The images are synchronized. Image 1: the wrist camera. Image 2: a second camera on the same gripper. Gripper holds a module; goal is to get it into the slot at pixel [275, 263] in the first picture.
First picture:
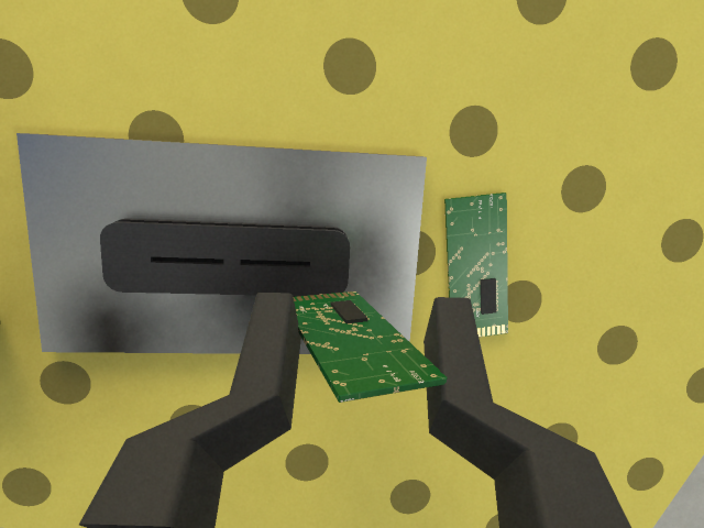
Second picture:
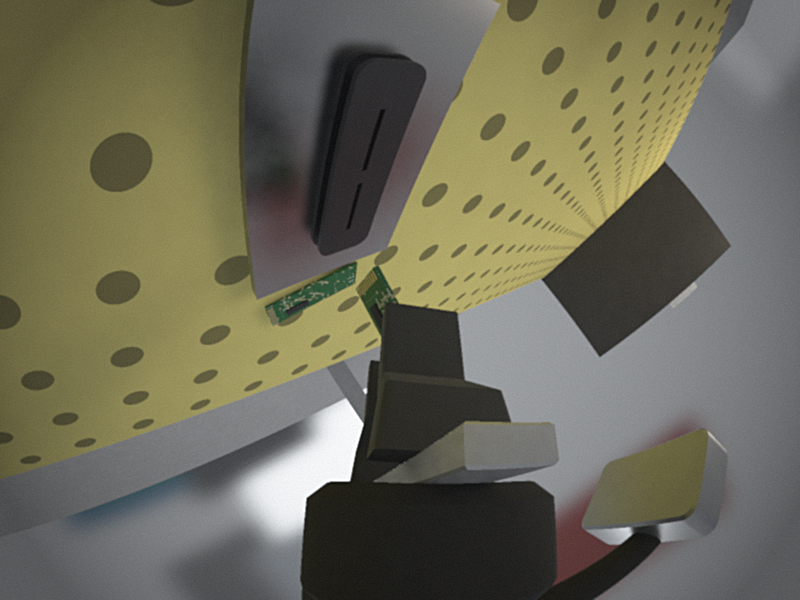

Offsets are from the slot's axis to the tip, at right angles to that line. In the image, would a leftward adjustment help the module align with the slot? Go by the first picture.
Yes
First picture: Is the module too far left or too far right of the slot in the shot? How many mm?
Right, 15 mm
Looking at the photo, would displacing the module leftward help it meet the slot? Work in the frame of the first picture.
Yes
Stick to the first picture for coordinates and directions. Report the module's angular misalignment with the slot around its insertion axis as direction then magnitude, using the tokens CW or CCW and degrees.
CCW 2
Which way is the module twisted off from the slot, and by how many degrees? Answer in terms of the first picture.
Counterclockwise, 2°
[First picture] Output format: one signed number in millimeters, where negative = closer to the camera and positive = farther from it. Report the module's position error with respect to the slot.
4
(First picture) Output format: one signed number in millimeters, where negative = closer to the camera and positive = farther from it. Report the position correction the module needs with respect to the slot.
-4
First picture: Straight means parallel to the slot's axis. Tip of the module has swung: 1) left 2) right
1
